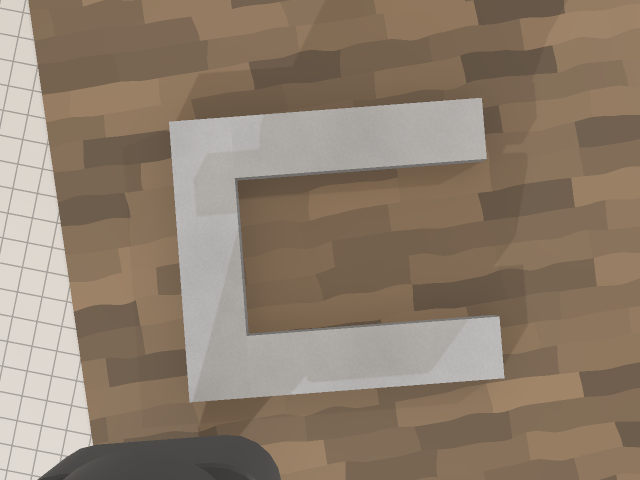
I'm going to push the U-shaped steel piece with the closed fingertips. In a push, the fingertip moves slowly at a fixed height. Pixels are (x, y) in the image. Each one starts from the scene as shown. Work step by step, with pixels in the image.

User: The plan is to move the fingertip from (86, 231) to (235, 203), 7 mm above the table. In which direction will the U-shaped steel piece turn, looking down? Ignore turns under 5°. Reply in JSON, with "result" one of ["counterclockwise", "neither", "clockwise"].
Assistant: Center of mass: (310, 251)
Looking along the push, its line passes 25 mm left of the center of mass.
Pushing on the left turns it clockwise.
Answer: {"result": "clockwise"}

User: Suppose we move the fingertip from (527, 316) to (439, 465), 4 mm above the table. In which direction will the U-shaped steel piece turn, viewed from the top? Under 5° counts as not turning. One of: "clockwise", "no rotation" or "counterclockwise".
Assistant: Center of mass: (310, 251)
Looking along the push, its line passes 88 mm left of the center of mass.
Pushing on the left turns it clockwise.
Answer: clockwise

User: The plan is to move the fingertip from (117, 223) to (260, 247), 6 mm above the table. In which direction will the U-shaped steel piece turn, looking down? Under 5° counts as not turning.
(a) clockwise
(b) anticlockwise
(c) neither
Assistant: Center of mass: (310, 251)
Looking along the push, its line passes 2 mm right of the center of mass.
That leaves almost no lever to turn it.
Answer: c

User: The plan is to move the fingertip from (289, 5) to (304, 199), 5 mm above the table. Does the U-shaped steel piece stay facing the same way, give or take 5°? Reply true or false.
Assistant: Center of mass: (310, 251)
Looking along the push, its line passes 1 mm right of the center of mass.
That leaves almost no lever to turn it.
Answer: true

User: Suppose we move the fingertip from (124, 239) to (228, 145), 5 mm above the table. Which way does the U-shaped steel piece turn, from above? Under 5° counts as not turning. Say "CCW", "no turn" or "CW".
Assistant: Center of mass: (310, 251)
Looking along the push, its line passes 54 mm left of the center of mass.
Pushing on the left turns it clockwise.
Answer: CW

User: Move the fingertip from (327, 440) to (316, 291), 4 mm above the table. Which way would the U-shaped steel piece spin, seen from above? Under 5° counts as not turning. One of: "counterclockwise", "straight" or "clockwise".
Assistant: Center of mass: (310, 251)
Looking along the push, its line passes 1 mm right of the center of mass.
That leaves almost no lever to turn it.
Answer: straight

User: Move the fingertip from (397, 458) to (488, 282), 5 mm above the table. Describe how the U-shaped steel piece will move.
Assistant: Center of mass: (310, 251)
Looking along the push, its line passes 69 mm right of the center of mass.
Pushing on the right turns it counterclockwise.
Answer: It slides, and turns counterclockwise by about 25° (seen from above).

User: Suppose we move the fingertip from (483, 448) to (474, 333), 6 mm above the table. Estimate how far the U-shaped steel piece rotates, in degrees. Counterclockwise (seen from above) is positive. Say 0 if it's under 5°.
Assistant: Center of mass: (310, 251)
Looking along the push, its line passes 63 mm right of the center of mass.
Pushing on the right turns it counterclockwise.
Answer: 11
